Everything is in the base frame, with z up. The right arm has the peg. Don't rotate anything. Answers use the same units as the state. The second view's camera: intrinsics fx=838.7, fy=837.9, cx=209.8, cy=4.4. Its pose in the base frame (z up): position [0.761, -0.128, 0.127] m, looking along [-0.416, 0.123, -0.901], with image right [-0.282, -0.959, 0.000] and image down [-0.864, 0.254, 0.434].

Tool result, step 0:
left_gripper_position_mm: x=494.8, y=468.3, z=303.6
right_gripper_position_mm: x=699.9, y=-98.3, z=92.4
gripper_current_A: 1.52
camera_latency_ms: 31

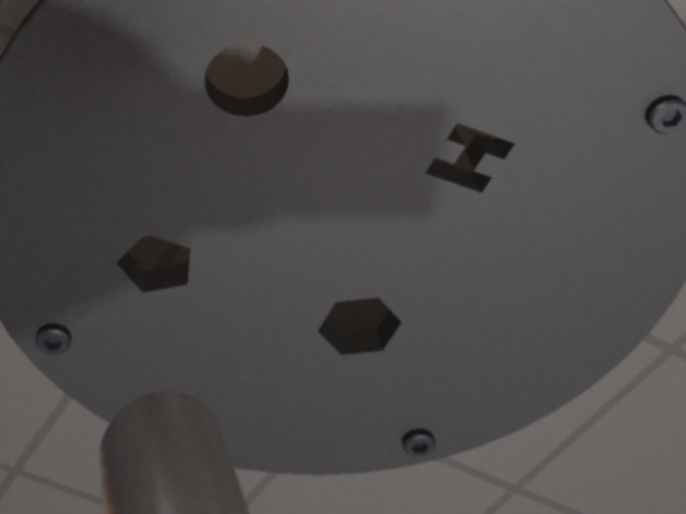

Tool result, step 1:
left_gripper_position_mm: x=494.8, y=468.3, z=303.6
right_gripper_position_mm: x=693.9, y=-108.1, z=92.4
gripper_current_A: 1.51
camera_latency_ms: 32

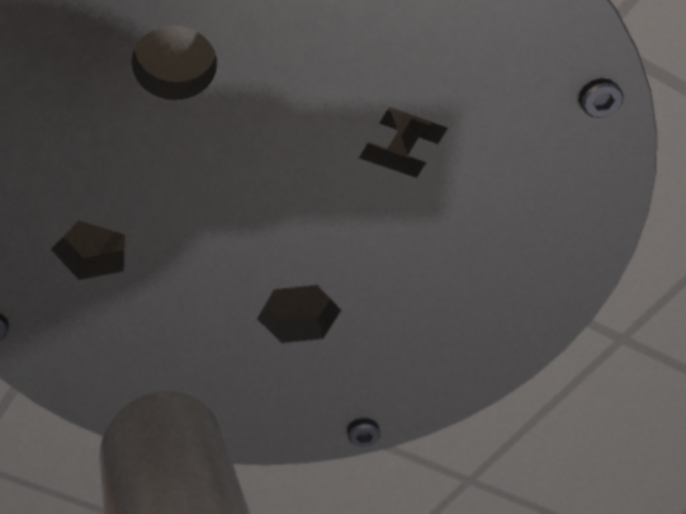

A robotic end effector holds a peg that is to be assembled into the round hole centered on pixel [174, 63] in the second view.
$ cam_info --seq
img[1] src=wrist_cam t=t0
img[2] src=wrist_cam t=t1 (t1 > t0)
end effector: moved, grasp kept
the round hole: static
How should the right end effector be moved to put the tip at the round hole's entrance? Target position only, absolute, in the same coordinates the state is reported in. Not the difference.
x=707.2, y=-111.4, z=37.6
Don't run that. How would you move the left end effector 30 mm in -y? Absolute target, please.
x=494.8, y=438.3, z=303.6
